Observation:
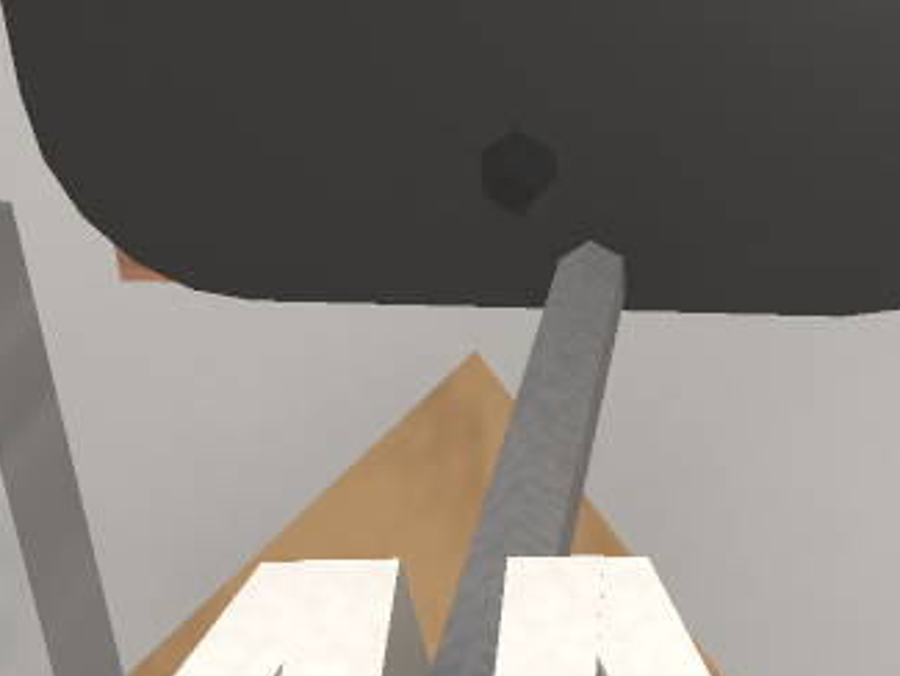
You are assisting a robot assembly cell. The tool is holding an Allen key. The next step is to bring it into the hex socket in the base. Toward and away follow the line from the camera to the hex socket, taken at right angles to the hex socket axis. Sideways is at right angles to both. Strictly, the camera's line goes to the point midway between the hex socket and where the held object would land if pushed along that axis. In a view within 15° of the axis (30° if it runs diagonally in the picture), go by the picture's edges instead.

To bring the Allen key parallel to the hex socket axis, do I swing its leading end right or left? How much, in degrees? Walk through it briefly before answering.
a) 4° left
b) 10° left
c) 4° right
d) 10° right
Leading end at (592, 274)
30 mm back along its center line: (528, 520)
If it were straight, that would be at (467, 520)
The difference has a component of 51.6 px right
At about 24.73 px/mm, that's 51.6 / 24.73 = 2.1 mm
Its back end leans asin(2.1 / 30) = 4° that way, so its leading end points left
Final answer: c
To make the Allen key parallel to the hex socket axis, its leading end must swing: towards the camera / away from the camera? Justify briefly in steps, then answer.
If it were straight, the Allen key would be seen about 22° from end-on
It's seen about 20° from end-on
Its back end leans 22 - 20 = 2° towards the camera, so its leading end points away from the camera
Final answer: towards
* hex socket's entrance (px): (519, 174)
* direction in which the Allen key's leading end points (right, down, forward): [0.03, -0.53, 0.85]
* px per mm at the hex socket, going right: 19.2
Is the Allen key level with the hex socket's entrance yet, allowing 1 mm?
yes
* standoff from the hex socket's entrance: 0.3 mm
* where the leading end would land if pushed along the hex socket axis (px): (593, 273)
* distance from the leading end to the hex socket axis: 6.5 mm
